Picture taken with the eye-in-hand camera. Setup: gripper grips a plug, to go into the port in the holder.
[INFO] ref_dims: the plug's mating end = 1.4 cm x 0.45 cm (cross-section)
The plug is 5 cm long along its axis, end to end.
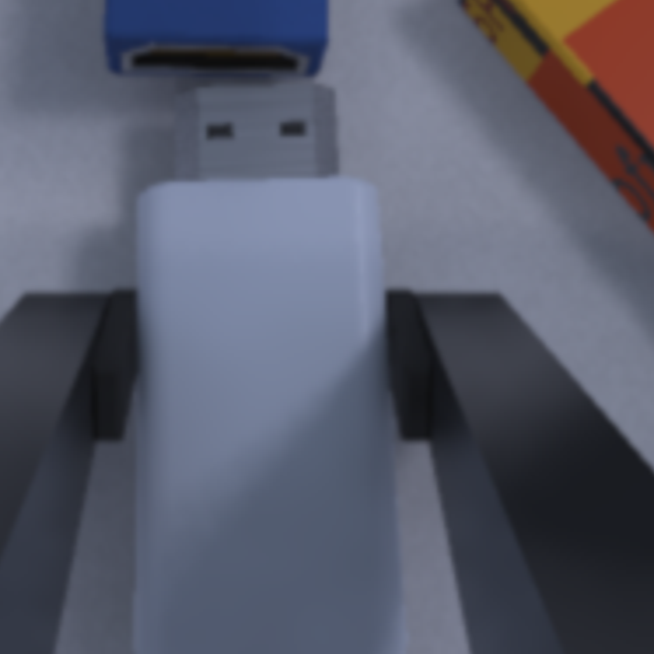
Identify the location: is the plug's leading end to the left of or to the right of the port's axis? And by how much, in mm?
right, 4 mm
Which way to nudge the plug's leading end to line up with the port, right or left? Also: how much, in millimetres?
left, 4 mm
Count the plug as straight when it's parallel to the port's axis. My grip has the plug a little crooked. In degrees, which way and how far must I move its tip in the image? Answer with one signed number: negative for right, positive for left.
-2°
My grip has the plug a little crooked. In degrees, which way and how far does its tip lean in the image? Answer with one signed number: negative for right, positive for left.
2°
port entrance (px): (215, 59)
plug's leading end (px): (255, 91)
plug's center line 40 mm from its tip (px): (269, 590)
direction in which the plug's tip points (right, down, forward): [-0.03, -0.92, 0.39]
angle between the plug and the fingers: 57°
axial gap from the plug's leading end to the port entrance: 2 mm
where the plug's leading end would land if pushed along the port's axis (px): (255, 69)
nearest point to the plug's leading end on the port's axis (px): (215, 81)
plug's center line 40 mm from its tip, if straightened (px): (254, 590)
